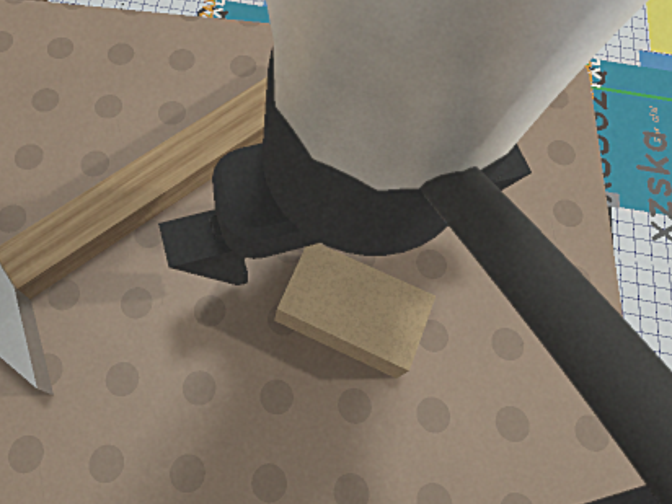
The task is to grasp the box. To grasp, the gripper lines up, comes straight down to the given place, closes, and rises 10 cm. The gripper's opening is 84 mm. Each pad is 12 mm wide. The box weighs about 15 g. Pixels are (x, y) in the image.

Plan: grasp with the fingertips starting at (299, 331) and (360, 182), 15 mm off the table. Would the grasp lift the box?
Yes
